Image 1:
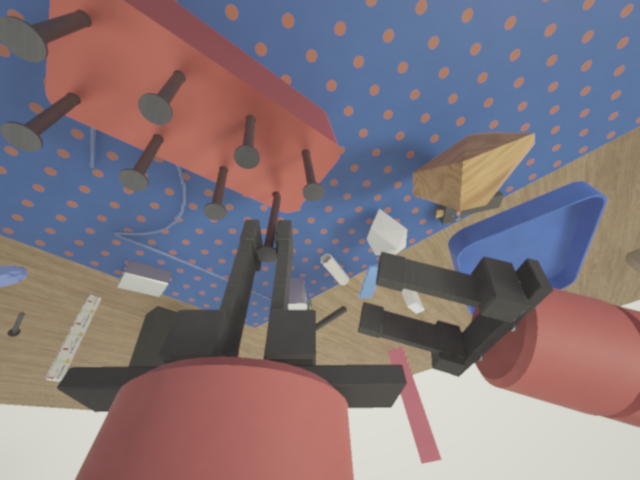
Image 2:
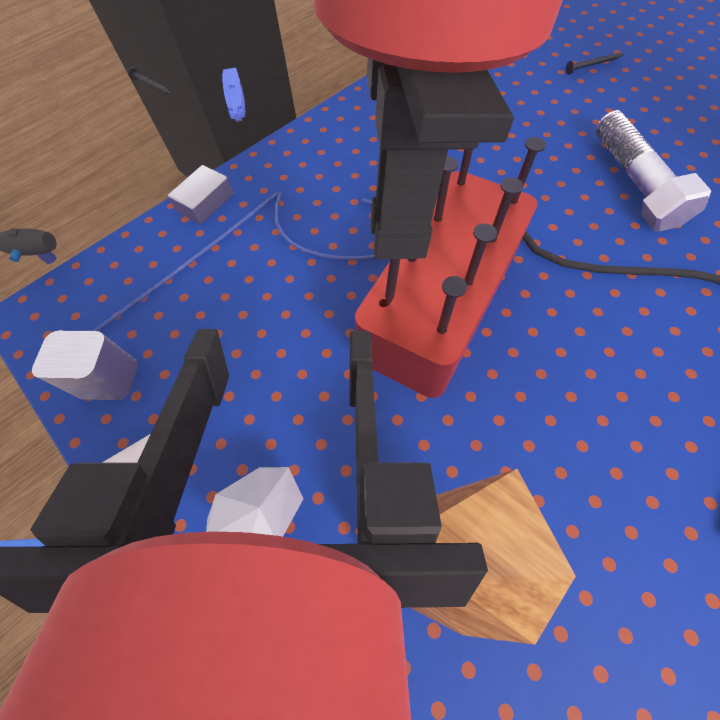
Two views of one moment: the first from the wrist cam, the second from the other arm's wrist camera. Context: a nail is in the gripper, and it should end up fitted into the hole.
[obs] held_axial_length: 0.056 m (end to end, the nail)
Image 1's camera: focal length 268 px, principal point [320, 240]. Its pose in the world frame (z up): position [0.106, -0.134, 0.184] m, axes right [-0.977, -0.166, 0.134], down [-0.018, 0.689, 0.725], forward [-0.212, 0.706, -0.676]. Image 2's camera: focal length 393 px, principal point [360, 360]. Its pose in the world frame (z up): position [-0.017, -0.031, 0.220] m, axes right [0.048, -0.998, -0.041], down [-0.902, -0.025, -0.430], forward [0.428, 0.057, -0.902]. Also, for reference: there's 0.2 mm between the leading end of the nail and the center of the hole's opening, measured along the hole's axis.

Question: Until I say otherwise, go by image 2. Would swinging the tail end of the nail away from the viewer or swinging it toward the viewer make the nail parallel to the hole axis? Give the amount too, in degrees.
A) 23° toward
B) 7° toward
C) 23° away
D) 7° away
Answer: B
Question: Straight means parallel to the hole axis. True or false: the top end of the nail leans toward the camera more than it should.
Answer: False
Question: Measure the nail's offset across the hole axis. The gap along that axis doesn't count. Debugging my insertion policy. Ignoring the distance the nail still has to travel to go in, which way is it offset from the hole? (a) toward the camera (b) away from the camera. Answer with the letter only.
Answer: a
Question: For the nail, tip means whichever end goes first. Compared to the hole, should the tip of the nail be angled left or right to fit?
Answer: Right.
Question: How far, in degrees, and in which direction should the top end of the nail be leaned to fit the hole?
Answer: 4° to the left
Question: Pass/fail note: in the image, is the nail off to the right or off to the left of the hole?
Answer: Off to the right
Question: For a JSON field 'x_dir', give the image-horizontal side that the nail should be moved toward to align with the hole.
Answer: left
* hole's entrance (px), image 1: [275, 194]
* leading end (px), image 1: [278, 191]
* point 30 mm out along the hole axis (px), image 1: [276, 227]
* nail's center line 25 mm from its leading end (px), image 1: [274, 215]
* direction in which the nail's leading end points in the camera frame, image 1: [-0.02, -0.66, 0.75]
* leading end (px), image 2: [388, 305]
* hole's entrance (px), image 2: [383, 303]
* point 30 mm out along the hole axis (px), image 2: [384, 266]
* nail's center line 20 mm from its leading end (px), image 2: [392, 278]
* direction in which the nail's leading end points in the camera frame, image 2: [-0.04, 0.54, 0.84]
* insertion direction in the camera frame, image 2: [0.04, 0.43, 0.90]
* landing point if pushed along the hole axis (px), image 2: [388, 305]
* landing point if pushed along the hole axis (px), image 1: [278, 191]
